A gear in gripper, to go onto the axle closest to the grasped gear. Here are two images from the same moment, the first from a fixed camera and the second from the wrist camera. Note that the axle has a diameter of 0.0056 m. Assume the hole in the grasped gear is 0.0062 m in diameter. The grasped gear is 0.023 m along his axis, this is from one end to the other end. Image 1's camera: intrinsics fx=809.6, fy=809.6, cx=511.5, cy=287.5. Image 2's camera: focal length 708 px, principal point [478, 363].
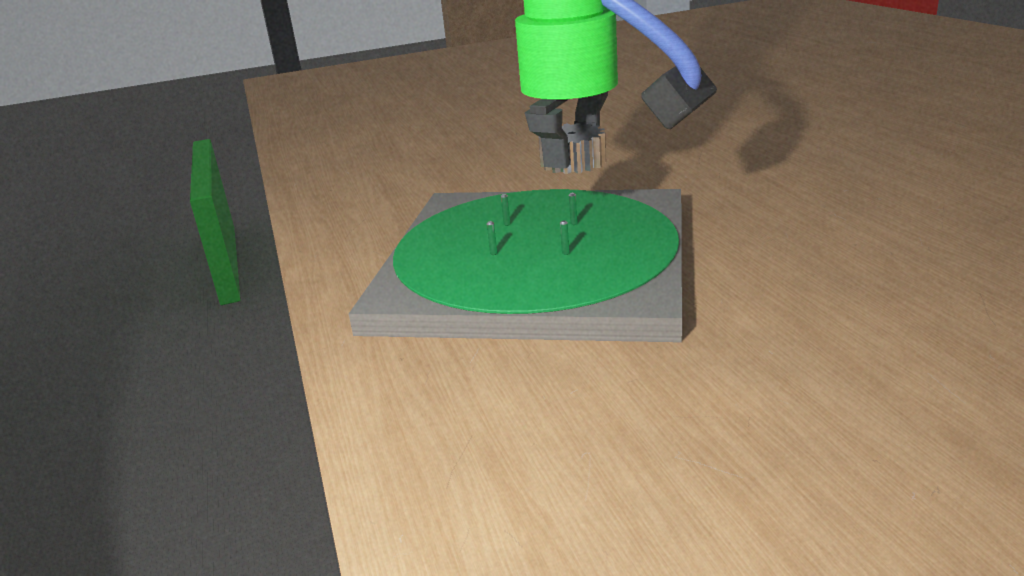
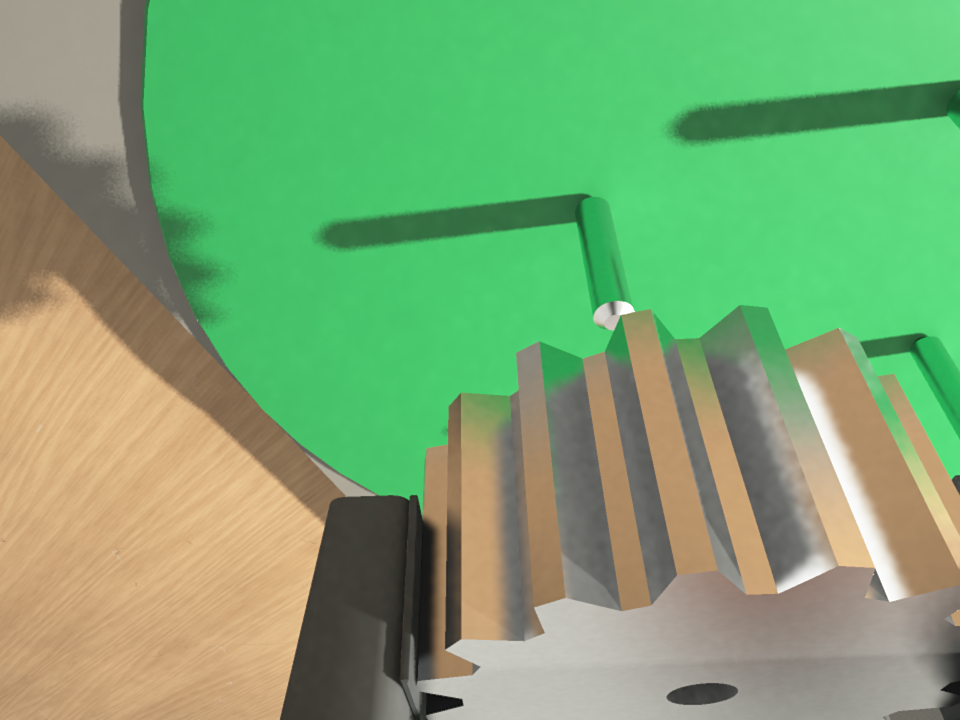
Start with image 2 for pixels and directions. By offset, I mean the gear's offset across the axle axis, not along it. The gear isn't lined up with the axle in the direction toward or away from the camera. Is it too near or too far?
Too near

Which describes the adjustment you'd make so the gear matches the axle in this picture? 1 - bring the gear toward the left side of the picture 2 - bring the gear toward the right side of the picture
1

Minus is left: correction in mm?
-0.9 mm
